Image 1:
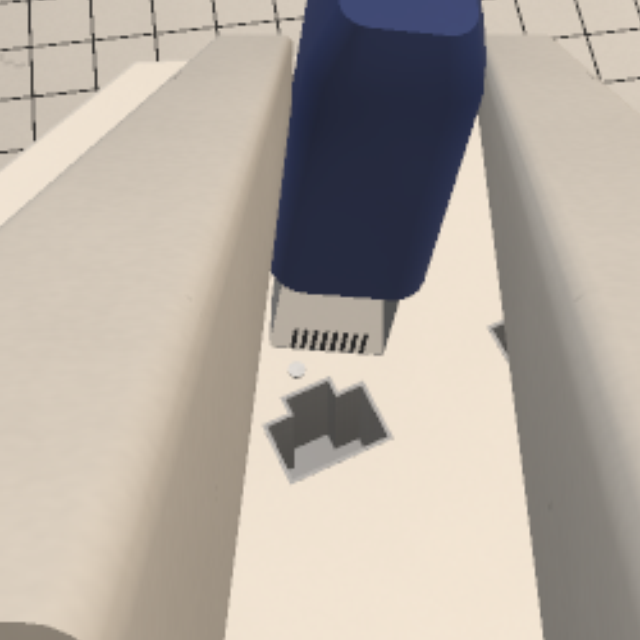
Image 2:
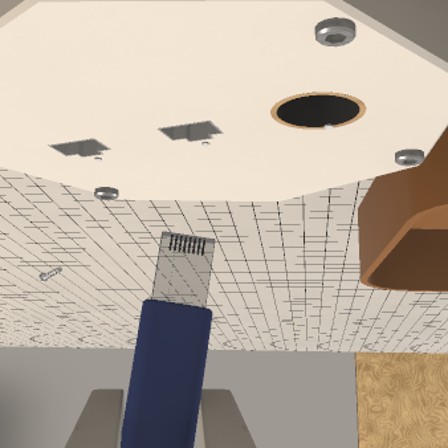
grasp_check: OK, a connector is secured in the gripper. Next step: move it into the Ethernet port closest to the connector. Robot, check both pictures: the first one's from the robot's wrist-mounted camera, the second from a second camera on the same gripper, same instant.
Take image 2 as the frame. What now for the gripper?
Swing the connector's back end 7° to the right and 4° nearer to the camera, pivoting on its tip. Turn it 26° anticlockwise, as seen from its back end. Shift the connector 1 mm nearer to the camera. Then push it straight in.
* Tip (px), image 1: (326,324)
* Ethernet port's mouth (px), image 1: (327,431)
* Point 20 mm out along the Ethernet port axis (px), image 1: (328,351)
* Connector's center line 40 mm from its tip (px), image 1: (388,71)
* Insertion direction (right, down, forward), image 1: [-0.03, 0.60, 0.80]
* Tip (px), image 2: (188,237)
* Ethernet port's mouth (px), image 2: (190,130)
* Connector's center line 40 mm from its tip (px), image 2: (159,426)
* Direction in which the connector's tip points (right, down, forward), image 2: [0.16, -0.96, 0.24]
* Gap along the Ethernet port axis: 25 mm
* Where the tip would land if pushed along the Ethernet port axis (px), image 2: (191,131)
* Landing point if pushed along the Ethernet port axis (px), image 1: (325,426)
